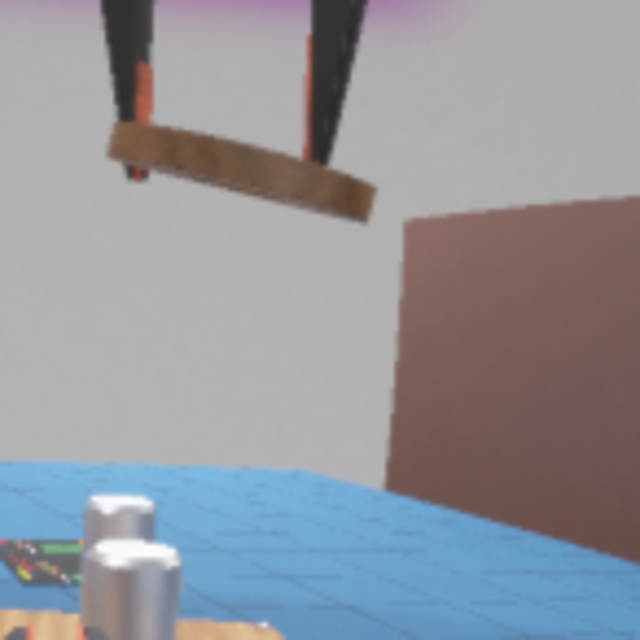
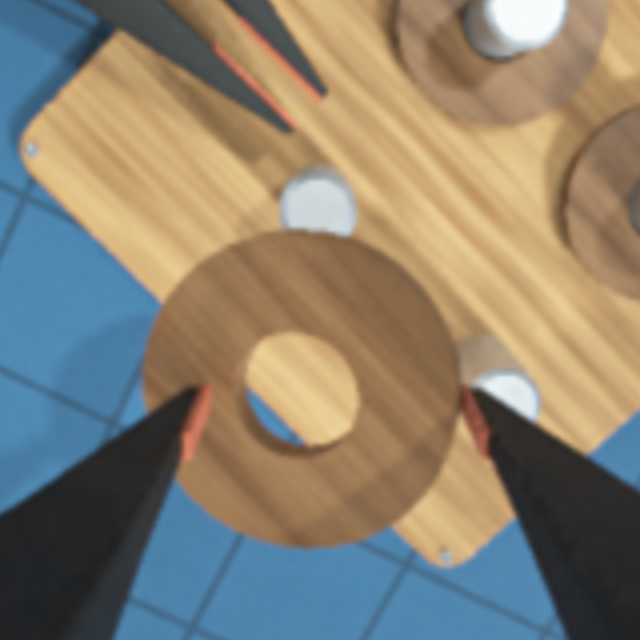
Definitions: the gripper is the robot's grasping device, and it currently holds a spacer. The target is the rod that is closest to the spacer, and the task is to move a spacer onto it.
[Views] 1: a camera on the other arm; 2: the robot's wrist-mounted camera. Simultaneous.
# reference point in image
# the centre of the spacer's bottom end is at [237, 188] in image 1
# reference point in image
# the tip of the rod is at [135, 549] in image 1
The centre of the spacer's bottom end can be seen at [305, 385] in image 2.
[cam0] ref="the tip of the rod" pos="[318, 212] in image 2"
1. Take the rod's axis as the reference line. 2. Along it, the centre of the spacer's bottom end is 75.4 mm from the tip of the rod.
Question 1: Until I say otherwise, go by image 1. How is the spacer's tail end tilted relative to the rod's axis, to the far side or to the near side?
near side
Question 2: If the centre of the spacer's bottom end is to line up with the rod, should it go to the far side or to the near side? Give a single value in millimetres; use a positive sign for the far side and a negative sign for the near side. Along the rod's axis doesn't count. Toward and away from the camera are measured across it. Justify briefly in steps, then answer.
Leading end at [237, 188], rod at [135, 549]
Gap along the axis ≈ 75.4 mm
Pushed straight on, it lands at [213, 540]
Its miss has a component of 15.3 px to the far side
Scale that way ≈ 0.86 px/mm
Offset = 15.3 / 0.86 = 17.8 mm
Answer: -17.8
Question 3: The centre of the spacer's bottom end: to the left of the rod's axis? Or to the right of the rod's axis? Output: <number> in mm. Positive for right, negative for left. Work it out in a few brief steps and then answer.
Leading end at [237, 188], rod at [135, 549]
Gap along the axis ≈ 75.4 mm
Pushed straight on, it lands at [213, 540]
Its miss has a component of 77.6 px right
Scale that way ≈ 4.88 px/mm
Offset = 77.6 / 4.88 = 15.9 mm
Answer: 15.9
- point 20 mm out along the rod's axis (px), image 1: [142, 448]
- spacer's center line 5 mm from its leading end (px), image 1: [243, 166]
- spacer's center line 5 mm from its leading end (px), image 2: [298, 392]
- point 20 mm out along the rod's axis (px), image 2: [317, 220]
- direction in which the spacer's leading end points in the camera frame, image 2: [0.23, -0.23, 0.95]
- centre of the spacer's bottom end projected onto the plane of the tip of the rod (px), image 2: [311, 307]
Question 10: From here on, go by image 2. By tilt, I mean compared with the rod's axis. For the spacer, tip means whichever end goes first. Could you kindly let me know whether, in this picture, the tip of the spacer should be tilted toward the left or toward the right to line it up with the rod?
The tip should be tilted toward the left.
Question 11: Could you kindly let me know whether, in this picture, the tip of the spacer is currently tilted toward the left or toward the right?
The tip is tilted toward the right.
